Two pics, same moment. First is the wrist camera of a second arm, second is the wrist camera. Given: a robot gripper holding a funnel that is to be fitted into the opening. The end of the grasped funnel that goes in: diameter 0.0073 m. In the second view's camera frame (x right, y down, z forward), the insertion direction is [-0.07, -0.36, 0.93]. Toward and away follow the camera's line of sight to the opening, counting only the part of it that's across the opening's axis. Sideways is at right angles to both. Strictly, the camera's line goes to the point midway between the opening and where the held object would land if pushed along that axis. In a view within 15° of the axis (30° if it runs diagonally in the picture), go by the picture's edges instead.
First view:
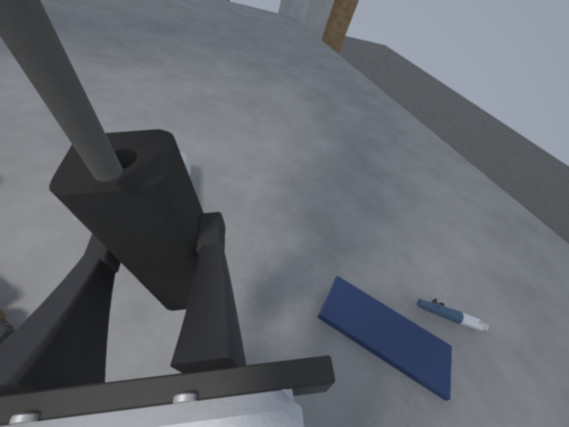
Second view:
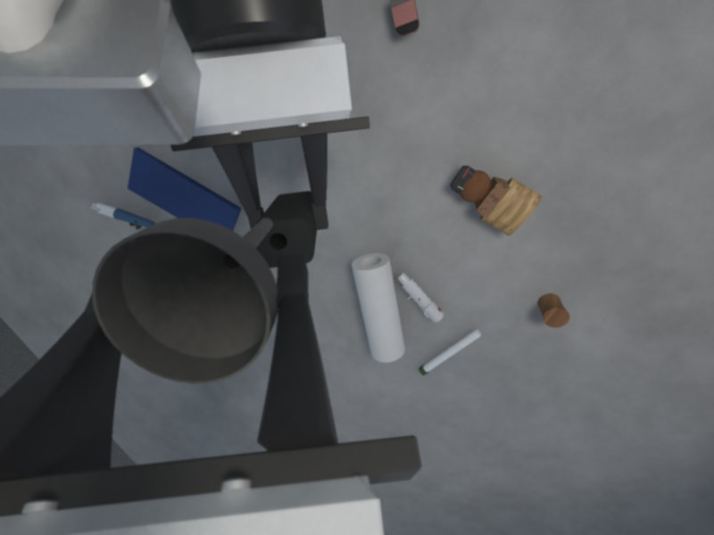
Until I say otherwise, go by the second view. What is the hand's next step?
Tilt the funnel's rear end 4° right and 3° toward the camera, pivoting on its tip. Move the funnel 8.6 mm right and 6.7 mm away from the camera. Then push it straight in.
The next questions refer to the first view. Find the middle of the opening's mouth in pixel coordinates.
[119, 159]
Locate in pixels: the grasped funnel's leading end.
[108, 172]
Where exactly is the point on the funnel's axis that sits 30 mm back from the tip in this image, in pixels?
[16, 12]
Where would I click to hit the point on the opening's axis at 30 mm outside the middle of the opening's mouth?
[38, 28]
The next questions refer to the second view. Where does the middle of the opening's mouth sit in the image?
[278, 241]
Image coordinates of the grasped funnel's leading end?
[266, 223]
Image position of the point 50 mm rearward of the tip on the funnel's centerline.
[229, 263]
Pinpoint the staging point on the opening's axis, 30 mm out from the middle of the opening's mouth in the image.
[268, 263]
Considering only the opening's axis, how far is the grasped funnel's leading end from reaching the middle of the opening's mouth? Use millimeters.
5.2 mm
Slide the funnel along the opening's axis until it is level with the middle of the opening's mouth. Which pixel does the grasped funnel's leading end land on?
[268, 221]
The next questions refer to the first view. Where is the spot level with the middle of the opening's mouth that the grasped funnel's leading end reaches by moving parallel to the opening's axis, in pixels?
[119, 188]
